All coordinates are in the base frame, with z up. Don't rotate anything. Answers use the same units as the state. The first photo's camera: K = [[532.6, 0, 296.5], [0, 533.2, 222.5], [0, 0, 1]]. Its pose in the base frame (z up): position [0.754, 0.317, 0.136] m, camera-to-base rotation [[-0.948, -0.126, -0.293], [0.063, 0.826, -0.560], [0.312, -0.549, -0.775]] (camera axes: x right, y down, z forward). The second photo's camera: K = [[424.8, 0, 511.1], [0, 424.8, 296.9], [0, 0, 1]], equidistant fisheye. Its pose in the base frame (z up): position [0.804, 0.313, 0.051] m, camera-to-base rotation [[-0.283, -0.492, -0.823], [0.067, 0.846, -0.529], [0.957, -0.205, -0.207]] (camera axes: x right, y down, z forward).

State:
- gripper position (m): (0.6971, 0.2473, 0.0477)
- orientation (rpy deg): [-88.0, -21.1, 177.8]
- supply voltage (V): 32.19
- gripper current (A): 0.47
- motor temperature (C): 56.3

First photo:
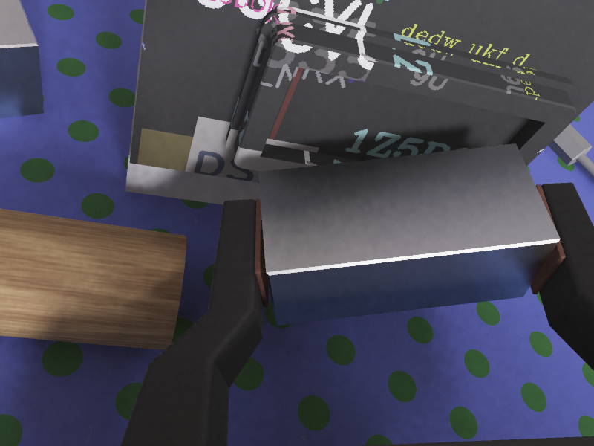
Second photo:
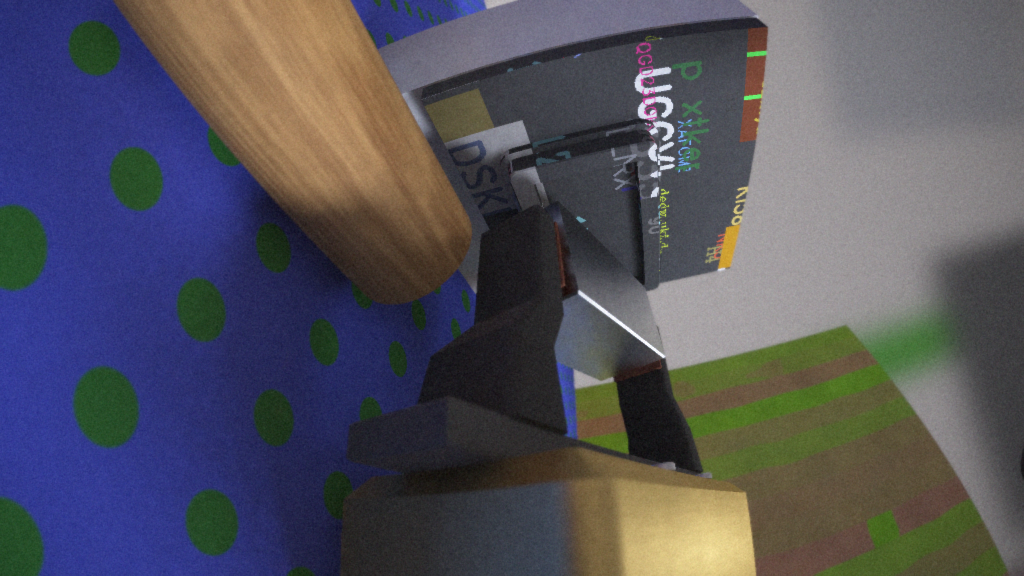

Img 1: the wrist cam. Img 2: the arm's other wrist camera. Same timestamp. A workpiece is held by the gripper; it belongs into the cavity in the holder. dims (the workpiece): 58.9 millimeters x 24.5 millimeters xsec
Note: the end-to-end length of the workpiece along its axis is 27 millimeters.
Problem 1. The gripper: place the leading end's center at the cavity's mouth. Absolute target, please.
(0.6953, 0.2387, 0.0571)

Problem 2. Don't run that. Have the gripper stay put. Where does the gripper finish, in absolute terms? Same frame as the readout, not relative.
(0.6971, 0.2473, 0.0477)
